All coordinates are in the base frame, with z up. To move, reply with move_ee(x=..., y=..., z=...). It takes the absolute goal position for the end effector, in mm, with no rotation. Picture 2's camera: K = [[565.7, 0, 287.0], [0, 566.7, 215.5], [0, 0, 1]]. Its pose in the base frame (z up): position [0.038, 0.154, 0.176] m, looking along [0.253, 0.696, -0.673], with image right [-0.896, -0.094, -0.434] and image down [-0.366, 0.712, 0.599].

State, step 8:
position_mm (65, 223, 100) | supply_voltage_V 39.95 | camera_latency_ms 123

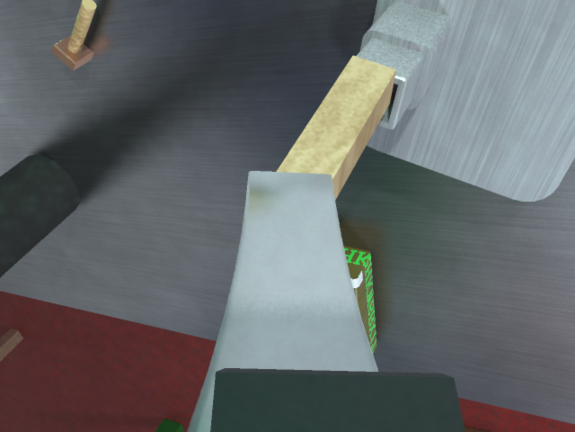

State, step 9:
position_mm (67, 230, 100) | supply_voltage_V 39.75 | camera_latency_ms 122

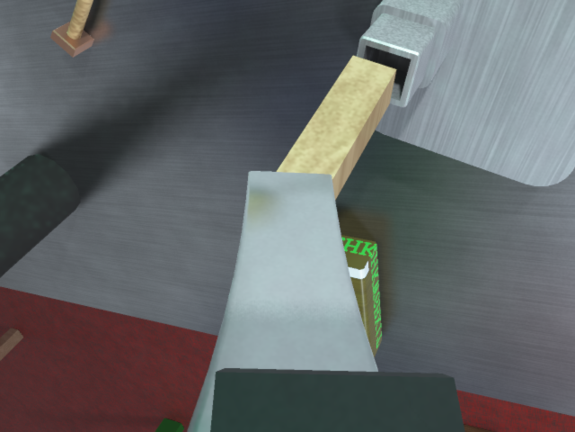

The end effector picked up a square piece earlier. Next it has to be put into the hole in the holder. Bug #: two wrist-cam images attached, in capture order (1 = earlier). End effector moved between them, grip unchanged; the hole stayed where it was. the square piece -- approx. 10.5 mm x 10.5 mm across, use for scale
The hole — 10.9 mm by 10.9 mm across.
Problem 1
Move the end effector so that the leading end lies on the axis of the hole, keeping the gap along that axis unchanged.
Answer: move_ee(x=65, y=229, z=100)
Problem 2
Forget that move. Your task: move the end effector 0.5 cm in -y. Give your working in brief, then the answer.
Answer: Now at (67, 230, 100)
Move by (0, -5, 0)
x: 67 + 0 = 67
y: 230 - 5 = 225
z: 100 + 0 = 100
So: move_ee(x=67, y=225, z=100)
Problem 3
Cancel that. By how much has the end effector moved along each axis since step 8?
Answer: (2, 7, 0)
